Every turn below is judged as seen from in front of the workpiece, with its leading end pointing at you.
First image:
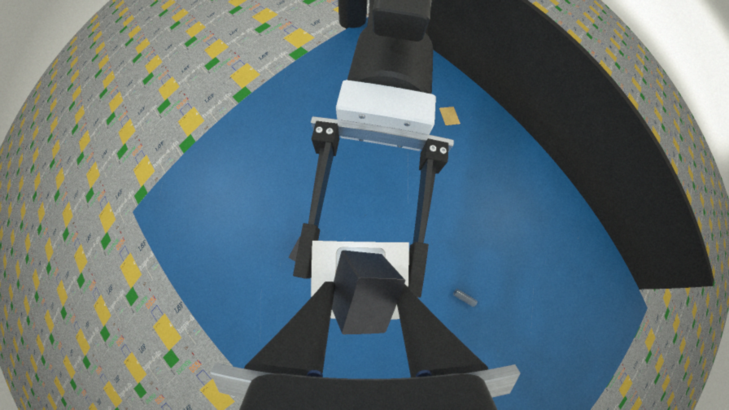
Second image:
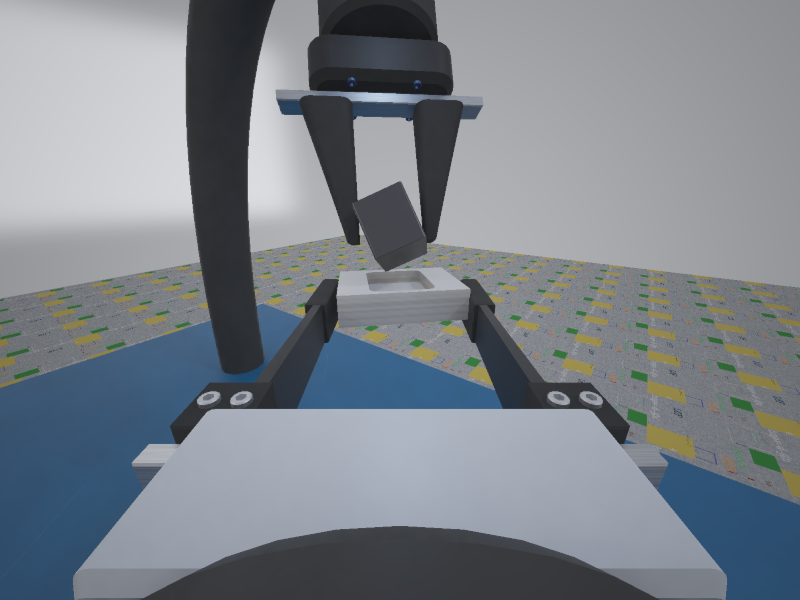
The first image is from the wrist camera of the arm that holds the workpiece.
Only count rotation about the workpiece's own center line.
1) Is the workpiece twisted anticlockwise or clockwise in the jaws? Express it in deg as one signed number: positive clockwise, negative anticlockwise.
-14

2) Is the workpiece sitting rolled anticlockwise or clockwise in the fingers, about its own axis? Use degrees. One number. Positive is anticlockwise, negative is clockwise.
14

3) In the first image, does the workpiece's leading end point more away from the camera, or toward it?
away
